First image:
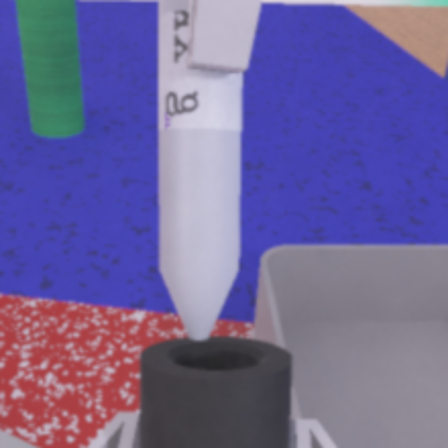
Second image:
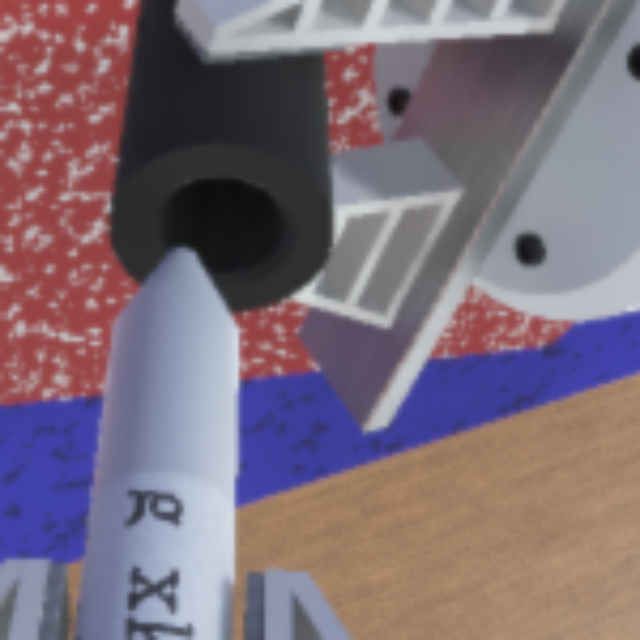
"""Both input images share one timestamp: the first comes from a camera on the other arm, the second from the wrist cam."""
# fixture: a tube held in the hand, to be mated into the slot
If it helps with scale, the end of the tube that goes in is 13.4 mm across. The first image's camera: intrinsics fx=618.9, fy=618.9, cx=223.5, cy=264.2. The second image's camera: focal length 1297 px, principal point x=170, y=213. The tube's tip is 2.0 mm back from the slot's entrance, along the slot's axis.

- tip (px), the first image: x=198, y=337
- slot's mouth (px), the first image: x=216, y=355
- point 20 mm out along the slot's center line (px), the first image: x=218, y=235
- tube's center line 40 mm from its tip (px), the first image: x=200, y=98
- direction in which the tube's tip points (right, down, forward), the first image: [-0.01, 0.99, 0.14]
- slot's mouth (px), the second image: x=220, y=233
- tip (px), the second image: x=181, y=259
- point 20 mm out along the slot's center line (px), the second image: x=215, y=365
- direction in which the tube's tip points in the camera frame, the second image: [0.06, -0.66, 0.75]
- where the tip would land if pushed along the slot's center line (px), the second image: x=182, y=246
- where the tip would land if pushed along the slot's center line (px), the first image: x=198, y=348
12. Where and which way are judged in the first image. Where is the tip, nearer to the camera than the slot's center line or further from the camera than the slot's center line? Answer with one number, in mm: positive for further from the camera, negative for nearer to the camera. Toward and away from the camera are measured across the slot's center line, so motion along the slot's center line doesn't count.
3.8
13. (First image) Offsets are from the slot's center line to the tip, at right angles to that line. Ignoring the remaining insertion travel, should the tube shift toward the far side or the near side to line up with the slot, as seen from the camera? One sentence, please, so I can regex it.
It should shift toward the near side.
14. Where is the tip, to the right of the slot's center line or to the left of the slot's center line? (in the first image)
left
